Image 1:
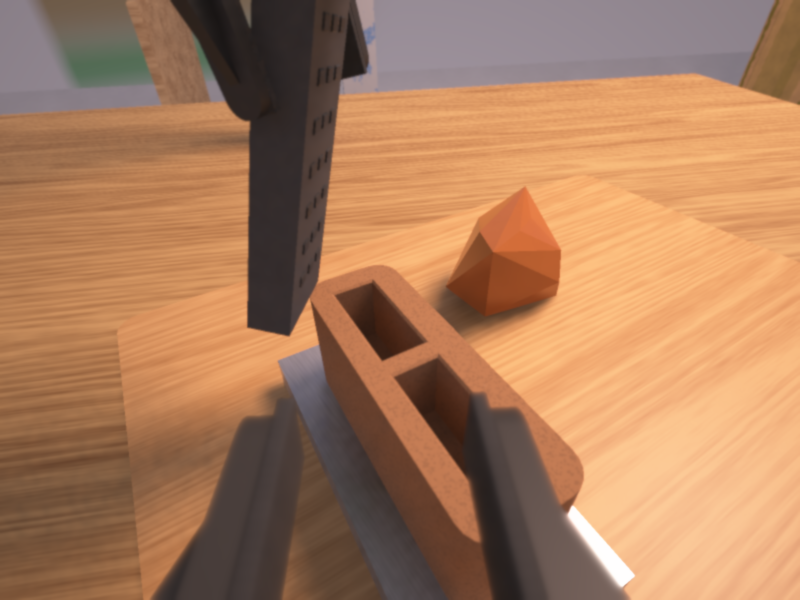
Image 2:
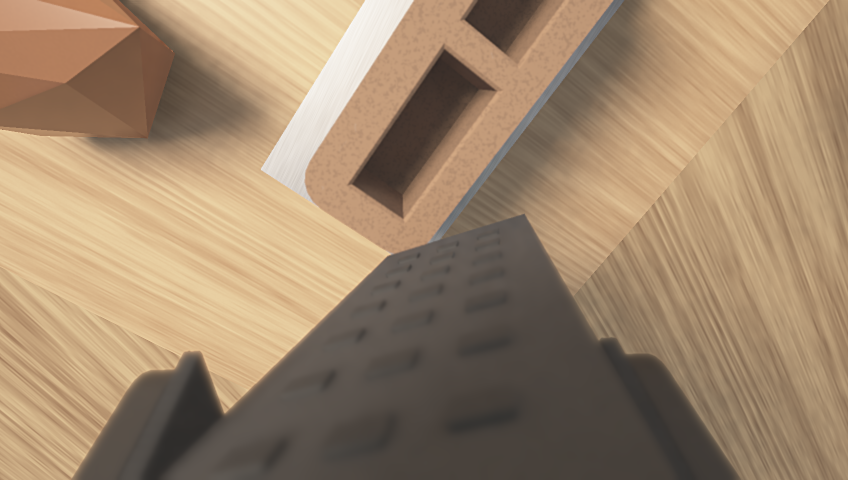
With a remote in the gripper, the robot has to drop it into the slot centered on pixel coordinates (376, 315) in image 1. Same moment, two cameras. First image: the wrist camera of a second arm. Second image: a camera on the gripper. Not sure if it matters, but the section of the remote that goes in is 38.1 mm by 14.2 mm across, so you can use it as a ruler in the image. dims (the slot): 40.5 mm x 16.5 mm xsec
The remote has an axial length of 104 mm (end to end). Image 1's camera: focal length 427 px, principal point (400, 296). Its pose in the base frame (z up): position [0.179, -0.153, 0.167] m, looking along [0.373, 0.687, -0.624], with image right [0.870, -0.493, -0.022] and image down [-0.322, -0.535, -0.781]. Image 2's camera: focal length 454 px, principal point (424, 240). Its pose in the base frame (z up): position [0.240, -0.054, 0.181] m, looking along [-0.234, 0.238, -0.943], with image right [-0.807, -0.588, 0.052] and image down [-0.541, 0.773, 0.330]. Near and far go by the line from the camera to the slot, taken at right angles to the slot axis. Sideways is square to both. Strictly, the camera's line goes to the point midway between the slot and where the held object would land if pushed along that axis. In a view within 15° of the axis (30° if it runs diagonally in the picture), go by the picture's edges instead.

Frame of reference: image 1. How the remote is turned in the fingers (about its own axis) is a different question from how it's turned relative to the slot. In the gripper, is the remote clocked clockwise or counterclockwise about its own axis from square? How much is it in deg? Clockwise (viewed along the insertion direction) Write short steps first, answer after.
Across its tip, its midline runs from (267, 298) to (305, 306)
Square in the fingers, that would run from (270, 295) to (302, 309)
So it's rolled about 18° counterclockwise
Final answer: counterclockwise, 18°
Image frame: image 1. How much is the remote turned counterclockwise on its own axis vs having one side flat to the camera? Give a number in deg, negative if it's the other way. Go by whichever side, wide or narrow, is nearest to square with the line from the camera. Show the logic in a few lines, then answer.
Across its tip, its midline runs from (267, 298) to (305, 306)
Square to the camera, that would run from (266, 301) to (306, 303)
So it's rolled about 15° clockwise
Final answer: -15
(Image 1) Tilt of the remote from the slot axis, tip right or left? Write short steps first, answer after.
Tip at (286, 302)
50 mm back along its center line: (295, 166)
If it were straight, that would be at (254, 169)
The difference has a component of 40.9 px right
At about 3.44 px/mm, that's 40.9 / 3.44 = 11.9 mm
Its tail end leans asin(11.9 / 50) = 14° that way, so its tip points left
Final answer: left
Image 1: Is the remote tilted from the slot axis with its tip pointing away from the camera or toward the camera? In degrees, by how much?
toward, 4°
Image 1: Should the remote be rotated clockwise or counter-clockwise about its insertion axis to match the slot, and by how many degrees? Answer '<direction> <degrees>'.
counter-clockwise 35
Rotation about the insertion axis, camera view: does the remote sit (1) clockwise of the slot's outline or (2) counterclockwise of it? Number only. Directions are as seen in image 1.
1
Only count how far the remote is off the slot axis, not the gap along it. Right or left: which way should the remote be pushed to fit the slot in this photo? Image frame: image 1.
It should be pushed to the right.
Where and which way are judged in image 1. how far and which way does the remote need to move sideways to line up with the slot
31.1 mm right
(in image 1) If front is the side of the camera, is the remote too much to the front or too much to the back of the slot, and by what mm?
Too much to the back, 10.9 mm.
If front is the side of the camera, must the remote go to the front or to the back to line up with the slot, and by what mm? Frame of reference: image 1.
To the front, 10.9 mm.
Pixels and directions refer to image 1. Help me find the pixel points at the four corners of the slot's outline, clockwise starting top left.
(333, 293), (371, 280), (424, 341), (381, 359)
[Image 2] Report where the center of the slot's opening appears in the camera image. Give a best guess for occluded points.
(423, 139)
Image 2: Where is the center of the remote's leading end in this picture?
(462, 260)
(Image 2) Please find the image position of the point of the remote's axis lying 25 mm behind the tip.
(455, 286)
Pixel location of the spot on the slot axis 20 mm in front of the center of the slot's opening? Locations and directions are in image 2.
(427, 150)
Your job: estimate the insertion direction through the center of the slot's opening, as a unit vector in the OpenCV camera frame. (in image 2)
[-0.05, -0.33, 0.94]
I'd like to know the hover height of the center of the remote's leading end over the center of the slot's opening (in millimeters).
4.1 mm
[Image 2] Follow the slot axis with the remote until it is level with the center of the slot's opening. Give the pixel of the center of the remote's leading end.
(460, 254)
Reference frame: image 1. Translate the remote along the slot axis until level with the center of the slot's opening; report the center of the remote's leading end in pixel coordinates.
(288, 310)
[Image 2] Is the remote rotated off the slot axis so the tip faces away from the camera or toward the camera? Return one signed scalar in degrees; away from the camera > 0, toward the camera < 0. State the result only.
12
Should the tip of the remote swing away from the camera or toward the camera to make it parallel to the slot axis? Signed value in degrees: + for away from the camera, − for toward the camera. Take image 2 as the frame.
-12
